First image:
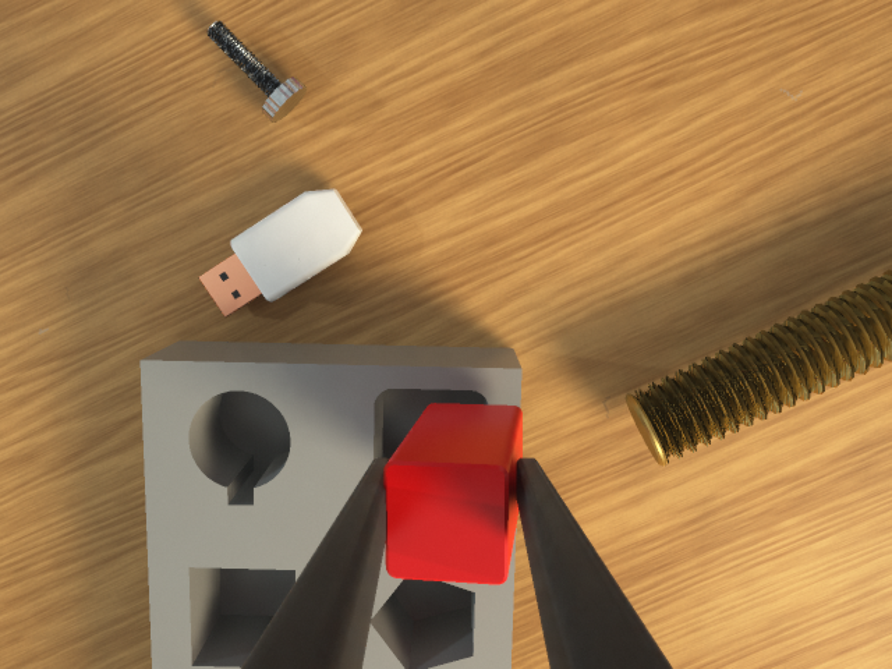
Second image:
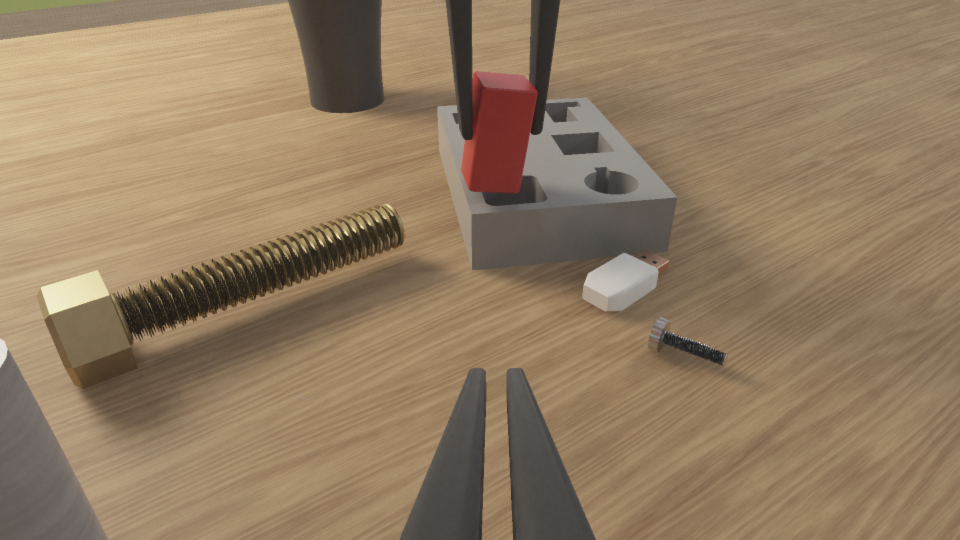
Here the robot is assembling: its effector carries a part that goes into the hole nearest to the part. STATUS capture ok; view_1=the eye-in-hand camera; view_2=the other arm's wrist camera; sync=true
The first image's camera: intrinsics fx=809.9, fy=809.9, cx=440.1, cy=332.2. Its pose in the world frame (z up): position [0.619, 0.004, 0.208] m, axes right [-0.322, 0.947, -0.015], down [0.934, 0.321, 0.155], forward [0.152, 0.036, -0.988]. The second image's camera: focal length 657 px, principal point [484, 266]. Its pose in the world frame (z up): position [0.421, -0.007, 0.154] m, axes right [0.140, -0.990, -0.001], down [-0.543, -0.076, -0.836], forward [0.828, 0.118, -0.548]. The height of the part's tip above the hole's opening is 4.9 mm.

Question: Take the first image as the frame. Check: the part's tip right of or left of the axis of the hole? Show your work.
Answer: Tip at [474, 450], hole at [430, 445]
Gap along the axis ≈ 4.9 mm
Pushed straight in, it lands at [473, 444]
Its miss has a component of 42.8 px right
Scale that way ≈ 4.33 px/mm
Offset = 42.8 / 4.33 = 9.9 mm
So: Right
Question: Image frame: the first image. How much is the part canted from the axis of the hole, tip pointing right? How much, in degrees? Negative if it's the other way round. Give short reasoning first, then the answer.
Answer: Tip at [474, 450]
30 mm back along its center line: [455, 497]
If it were straight, that would be at [478, 498]
The difference has a component of 22.6 px left
At about 5.31 px/mm, that's 22.6 / 5.31 = 4.3 mm
Its tail end leans asin(4.3 / 30) = 8° that way, so its tip points right
So: 8
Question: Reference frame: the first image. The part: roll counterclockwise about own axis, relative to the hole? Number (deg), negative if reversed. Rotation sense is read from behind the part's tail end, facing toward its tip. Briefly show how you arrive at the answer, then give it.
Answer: Across its tip, its midline runs from [429, 448] to [519, 452]
Matched to the hole, that would run from [429, 447] to [519, 453]
So it's rolled about 2° counterclockwise
So: 2
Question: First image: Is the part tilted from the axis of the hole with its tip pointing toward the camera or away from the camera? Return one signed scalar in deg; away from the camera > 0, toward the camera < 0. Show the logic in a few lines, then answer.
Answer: If it were straight, the part would be seen about 17° from end-on
It's seen about 18° from end-on
Its tail end leans 18 - 17 = 1° away from the camera, so its tip points toward the camera
So: -1
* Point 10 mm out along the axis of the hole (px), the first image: [429, 458]
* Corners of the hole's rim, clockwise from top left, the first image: [374, 388], [489, 390], [486, 501], [373, 498]
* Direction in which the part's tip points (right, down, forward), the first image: [0.16, -0.15, 0.98]
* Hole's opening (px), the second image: [512, 189]
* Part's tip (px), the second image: [489, 181]
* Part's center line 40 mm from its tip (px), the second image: [504, 88]
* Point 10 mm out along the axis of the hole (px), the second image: [512, 168]
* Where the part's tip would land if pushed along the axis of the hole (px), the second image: [489, 192]
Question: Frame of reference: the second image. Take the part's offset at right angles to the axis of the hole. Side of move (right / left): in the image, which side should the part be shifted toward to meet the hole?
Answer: Right
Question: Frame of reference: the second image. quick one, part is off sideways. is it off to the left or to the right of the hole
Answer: to the left
